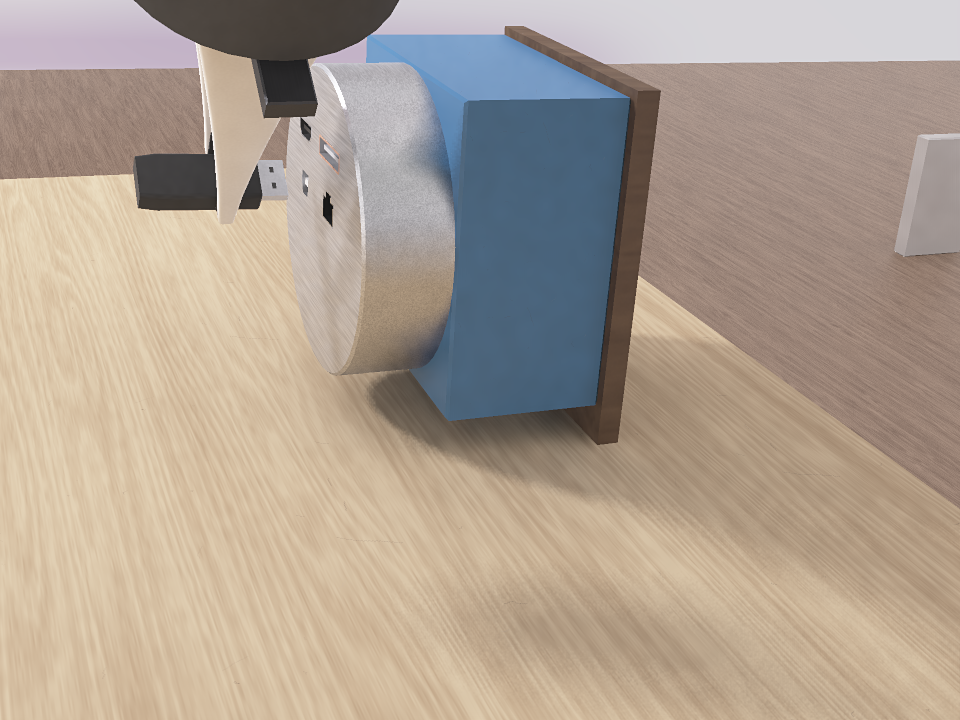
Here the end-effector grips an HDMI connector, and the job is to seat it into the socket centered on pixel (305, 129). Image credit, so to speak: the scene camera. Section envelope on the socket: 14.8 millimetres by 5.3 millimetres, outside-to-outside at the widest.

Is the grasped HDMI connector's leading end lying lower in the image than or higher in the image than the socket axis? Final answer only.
Lower
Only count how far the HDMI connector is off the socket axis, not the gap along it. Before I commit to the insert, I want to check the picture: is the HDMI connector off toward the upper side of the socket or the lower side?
It's off toward the lower side in the picture.
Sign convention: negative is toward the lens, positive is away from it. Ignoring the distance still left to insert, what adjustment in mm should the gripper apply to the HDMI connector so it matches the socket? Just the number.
7.1
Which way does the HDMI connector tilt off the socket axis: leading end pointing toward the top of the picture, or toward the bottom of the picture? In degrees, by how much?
Down, 2°
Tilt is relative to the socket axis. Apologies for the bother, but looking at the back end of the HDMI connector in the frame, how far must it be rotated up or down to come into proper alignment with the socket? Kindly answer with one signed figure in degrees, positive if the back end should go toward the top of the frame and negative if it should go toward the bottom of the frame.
-2°
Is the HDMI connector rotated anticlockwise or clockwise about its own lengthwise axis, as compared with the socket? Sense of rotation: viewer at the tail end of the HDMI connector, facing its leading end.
Clockwise
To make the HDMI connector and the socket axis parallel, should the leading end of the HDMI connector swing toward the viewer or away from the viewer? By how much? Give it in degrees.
Toward, 1°
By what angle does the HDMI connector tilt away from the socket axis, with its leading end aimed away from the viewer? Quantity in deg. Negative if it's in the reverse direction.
1
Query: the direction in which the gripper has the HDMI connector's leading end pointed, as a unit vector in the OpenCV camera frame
[0.93, -0.06, 0.36]
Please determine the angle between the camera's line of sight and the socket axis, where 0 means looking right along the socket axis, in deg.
77°
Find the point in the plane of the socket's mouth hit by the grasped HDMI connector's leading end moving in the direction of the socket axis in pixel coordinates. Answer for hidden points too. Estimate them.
(313, 180)
